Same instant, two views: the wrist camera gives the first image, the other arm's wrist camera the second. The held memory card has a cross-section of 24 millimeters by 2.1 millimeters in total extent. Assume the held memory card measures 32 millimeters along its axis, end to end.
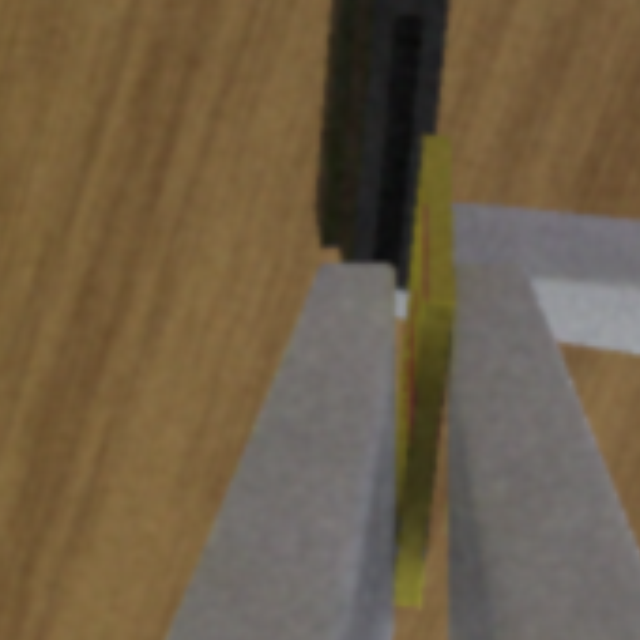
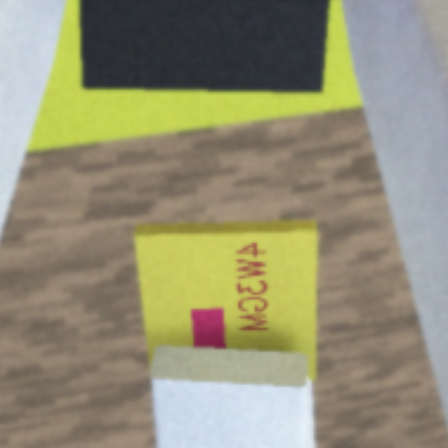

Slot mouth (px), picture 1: (397, 145)
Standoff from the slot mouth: 24.4 mm
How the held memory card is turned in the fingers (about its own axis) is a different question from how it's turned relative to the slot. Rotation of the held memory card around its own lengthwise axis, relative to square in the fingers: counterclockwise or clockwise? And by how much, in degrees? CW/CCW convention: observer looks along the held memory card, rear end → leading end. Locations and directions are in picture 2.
Clockwise, 5 degrees
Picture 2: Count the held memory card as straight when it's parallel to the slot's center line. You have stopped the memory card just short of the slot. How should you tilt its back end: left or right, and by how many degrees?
Left, 3°
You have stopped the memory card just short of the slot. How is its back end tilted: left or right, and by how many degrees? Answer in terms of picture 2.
Right, 3°
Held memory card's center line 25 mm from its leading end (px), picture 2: (231, 346)
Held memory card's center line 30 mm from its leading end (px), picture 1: (421, 446)
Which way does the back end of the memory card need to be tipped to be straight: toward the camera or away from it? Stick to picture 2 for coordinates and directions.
The back end needs to be tipped toward the camera.
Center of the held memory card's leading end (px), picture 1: (422, 271)
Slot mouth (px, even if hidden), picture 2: (202, 75)
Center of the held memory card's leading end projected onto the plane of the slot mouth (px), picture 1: (397, 180)
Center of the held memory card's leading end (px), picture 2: (225, 227)
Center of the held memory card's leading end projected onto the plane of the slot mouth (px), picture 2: (230, 77)
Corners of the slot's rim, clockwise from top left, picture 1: (395, 14), (423, 16), (399, 269), (371, 268)
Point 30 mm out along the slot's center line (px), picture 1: (430, 256)
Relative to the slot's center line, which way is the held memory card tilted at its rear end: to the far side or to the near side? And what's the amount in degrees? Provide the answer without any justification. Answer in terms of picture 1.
Far side, 1 degree
